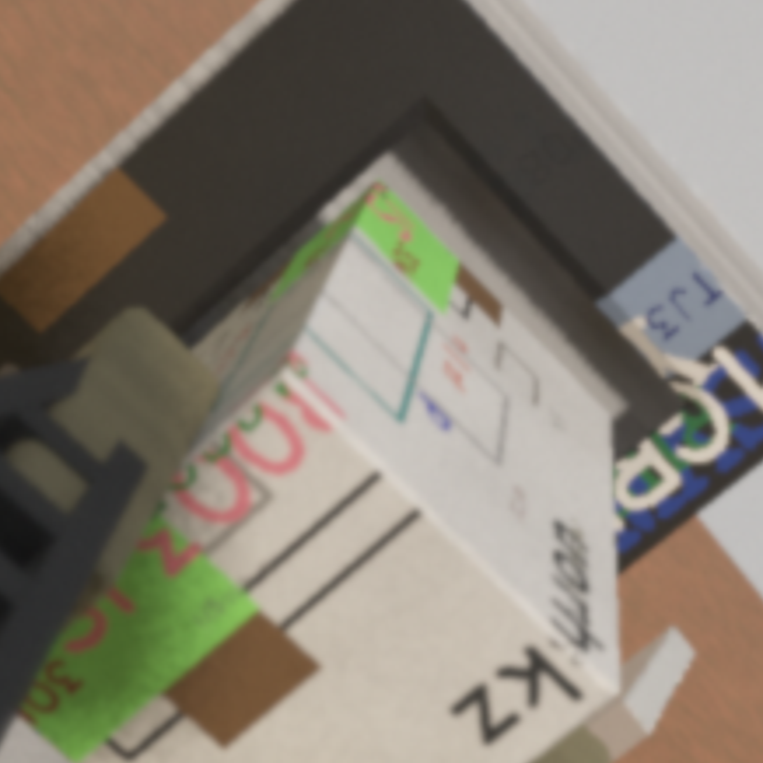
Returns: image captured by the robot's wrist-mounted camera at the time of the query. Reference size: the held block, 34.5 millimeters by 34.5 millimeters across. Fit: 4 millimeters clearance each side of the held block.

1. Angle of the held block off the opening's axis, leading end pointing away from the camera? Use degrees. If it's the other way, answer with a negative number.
0
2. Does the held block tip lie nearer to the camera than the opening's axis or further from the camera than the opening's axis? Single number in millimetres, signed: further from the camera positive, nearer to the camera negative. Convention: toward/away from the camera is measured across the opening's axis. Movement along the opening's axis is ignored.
0
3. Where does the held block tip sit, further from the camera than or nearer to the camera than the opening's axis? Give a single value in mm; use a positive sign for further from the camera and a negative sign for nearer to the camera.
0
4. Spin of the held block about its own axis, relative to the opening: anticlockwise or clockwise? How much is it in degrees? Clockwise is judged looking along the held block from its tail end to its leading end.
Anticlockwise, 1°
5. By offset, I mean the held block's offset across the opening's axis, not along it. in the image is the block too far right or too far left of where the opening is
too far left
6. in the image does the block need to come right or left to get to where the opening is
right
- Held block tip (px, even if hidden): x=377, y=403
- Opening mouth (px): x=414, y=393
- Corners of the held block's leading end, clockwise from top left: x=150, y=393, x=379, y=183, x=604, y=413, x=376, y=604
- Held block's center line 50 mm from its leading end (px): x=298, y=648
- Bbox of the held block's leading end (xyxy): [150, 183, 604, 604]
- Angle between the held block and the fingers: 0°
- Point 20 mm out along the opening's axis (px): x=394, y=467
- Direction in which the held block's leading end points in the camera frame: [0.00, -0.32, 0.95]
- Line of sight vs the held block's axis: 23°
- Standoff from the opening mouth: 6 mm
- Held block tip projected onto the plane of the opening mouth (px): x=384, y=382
